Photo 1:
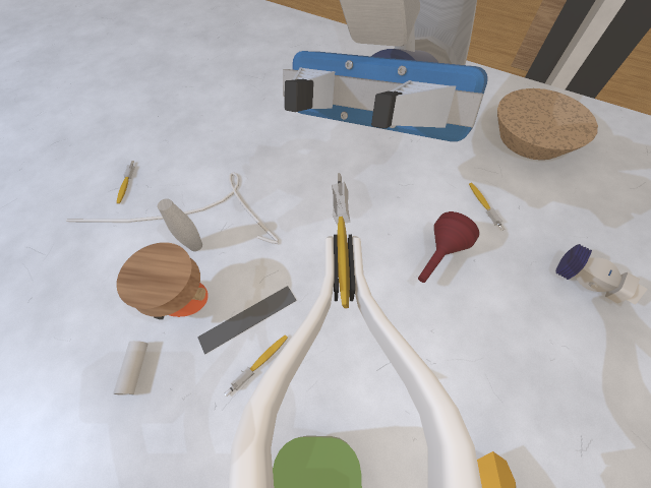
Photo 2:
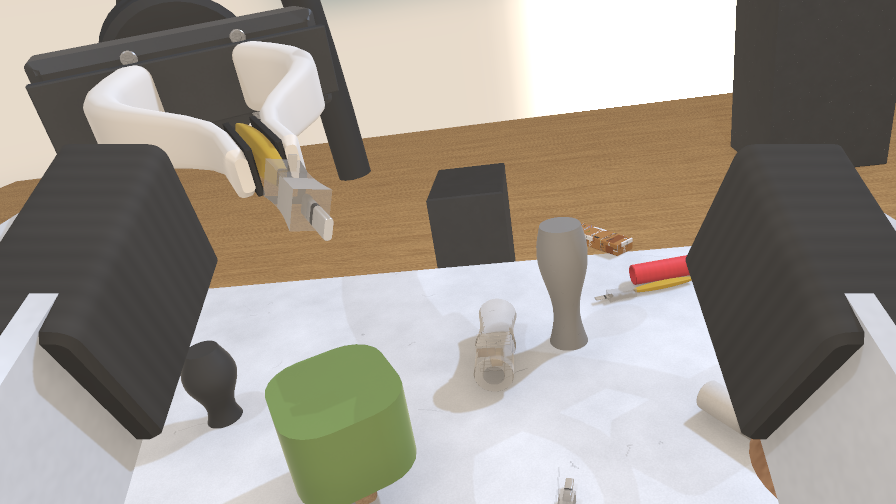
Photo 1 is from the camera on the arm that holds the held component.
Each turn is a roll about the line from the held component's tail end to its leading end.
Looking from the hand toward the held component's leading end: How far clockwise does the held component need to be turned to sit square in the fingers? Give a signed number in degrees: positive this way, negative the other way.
19.3
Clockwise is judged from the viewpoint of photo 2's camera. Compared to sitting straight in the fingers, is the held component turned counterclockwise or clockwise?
Clockwise
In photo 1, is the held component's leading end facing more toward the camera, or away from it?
Away
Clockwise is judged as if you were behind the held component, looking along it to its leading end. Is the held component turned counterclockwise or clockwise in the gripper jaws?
Counterclockwise
